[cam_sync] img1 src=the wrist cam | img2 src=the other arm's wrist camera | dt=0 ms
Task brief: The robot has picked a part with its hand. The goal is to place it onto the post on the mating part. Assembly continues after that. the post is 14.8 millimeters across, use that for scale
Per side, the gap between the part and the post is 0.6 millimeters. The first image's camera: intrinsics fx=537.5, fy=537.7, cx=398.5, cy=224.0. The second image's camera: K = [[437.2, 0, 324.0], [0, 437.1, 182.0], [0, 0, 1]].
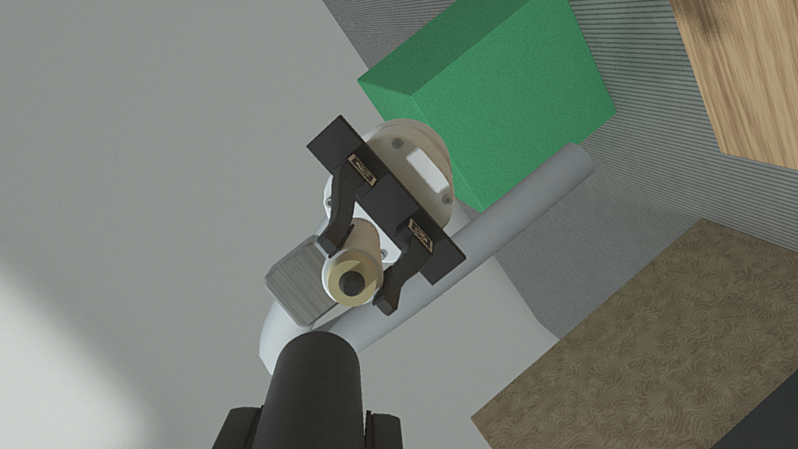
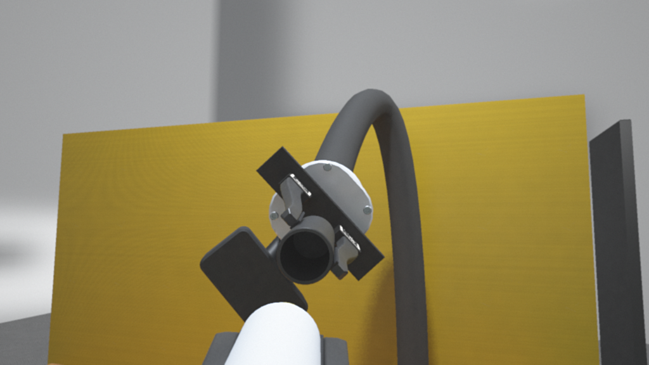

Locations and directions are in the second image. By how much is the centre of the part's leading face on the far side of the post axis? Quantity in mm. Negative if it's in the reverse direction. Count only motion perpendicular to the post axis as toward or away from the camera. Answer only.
-12.4

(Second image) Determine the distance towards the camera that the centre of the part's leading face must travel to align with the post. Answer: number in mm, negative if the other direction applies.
-12.4
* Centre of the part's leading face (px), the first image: [318, 370]
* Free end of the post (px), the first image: [351, 288]
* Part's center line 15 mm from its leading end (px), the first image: [314, 404]
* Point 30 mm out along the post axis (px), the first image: [347, 326]
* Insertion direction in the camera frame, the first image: [-0.06, -0.15, 0.99]
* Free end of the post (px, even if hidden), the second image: [284, 322]
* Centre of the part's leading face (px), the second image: [304, 256]
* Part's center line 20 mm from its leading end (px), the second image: [308, 246]
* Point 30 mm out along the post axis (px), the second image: [291, 291]
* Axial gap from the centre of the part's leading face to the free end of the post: 27.8 mm
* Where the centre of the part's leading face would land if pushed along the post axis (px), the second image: [301, 276]
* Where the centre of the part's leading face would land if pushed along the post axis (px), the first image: [327, 327]

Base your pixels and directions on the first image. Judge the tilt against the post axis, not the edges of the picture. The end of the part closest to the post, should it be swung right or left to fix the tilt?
It should be swung right.

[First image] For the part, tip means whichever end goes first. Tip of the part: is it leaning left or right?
Left.

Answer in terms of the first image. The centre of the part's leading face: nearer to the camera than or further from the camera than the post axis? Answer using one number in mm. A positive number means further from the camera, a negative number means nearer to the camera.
11.7

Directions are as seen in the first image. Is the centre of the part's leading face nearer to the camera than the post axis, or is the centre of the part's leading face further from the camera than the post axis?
Further
